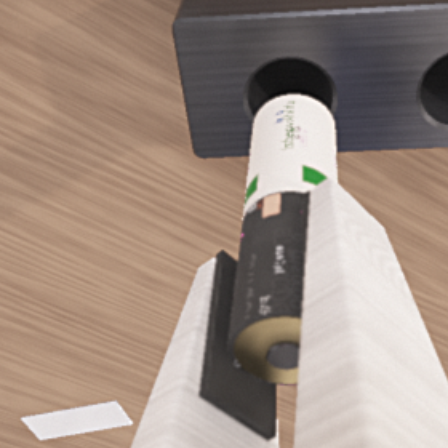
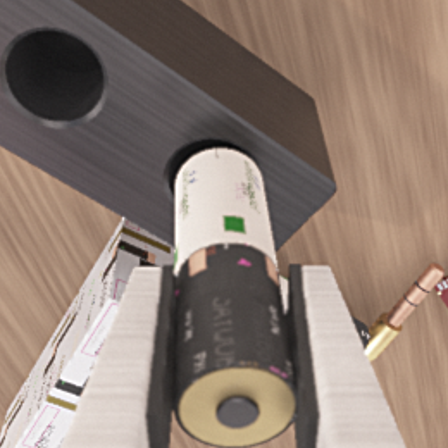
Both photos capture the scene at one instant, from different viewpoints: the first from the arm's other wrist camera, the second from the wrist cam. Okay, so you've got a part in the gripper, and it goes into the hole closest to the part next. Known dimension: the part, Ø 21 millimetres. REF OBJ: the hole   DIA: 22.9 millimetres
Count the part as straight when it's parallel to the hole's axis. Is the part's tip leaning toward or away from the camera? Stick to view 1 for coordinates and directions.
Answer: It's leaning toward the camera.

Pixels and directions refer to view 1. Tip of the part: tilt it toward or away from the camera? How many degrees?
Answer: Away, 2°

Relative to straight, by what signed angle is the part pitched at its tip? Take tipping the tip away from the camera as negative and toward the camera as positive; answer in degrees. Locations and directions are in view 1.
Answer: +2°

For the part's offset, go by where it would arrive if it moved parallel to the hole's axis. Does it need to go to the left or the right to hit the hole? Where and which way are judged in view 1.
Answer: left

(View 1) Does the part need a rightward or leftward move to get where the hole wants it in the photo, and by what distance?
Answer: Leftward, 1.0 mm

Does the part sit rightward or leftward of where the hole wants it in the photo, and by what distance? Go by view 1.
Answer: Rightward, 1.0 mm

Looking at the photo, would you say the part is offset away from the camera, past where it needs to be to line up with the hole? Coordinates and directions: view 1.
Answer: Yes
